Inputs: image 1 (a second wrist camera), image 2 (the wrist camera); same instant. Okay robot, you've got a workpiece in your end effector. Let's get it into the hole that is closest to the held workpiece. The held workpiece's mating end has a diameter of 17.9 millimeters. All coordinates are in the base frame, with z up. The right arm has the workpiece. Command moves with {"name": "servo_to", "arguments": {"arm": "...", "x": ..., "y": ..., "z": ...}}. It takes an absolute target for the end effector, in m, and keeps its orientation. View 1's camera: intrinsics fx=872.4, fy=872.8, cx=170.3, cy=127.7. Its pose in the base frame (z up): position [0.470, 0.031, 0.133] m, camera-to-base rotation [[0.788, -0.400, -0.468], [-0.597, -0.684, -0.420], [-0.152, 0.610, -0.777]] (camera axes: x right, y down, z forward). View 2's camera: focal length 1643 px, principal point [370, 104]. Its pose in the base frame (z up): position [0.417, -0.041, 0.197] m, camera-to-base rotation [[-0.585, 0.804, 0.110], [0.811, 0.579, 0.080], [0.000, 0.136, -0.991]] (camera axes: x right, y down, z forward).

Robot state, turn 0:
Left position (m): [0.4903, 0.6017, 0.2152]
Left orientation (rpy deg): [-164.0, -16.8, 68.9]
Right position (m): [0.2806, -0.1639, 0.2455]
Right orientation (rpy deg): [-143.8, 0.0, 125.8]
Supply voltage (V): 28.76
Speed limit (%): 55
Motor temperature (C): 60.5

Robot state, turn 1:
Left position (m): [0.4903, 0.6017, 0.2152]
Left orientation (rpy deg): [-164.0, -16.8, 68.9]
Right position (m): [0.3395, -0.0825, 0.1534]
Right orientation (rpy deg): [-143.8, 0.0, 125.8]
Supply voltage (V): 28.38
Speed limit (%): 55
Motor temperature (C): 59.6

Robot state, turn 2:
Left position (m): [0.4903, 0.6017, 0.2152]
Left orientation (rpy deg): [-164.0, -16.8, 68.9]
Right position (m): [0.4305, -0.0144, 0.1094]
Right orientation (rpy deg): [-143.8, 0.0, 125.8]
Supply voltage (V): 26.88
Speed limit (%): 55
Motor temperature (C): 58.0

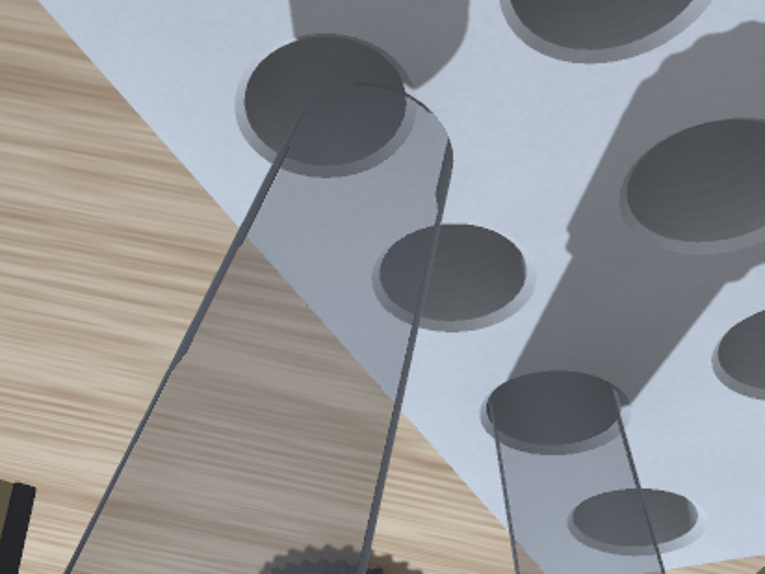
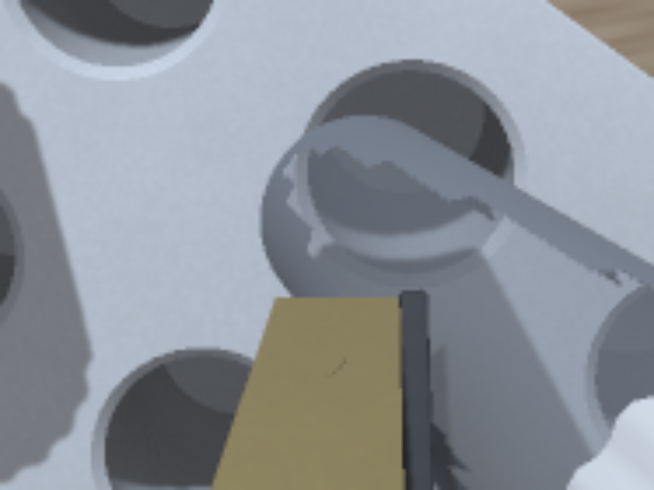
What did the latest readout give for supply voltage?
26.88 V
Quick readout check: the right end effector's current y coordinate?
-0.0144 m
